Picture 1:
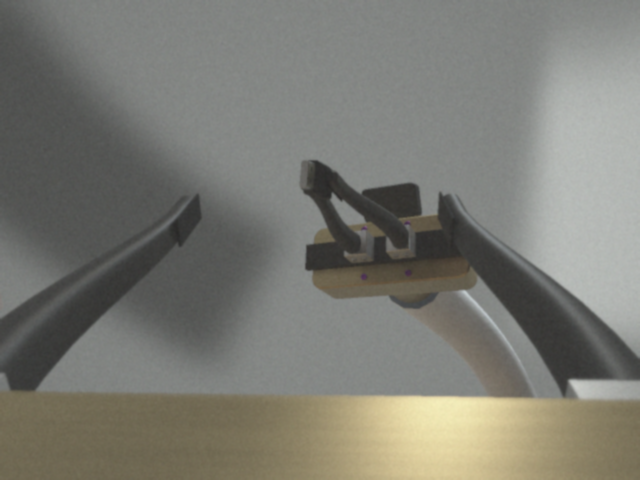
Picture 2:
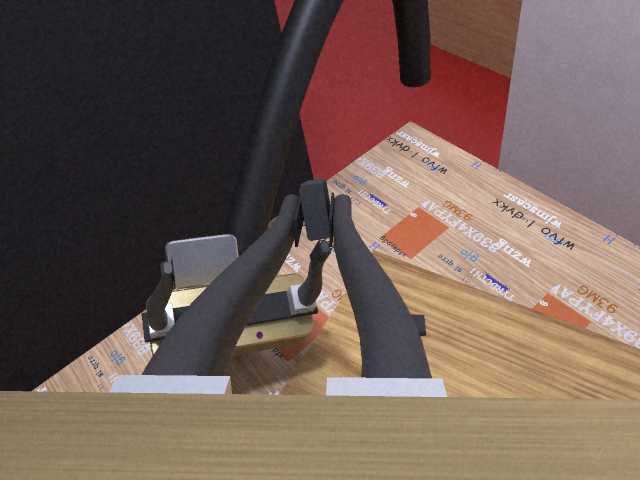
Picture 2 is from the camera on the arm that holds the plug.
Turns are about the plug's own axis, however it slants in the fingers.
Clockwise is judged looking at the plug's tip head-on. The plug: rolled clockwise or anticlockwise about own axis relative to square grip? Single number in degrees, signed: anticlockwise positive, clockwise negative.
-9

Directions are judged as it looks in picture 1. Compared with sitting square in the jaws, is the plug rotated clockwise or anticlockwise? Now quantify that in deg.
Clockwise, 9°

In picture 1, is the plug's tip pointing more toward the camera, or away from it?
Toward

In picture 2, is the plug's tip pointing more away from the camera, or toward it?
Away

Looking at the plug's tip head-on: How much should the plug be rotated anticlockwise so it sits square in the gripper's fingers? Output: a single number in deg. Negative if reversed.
9
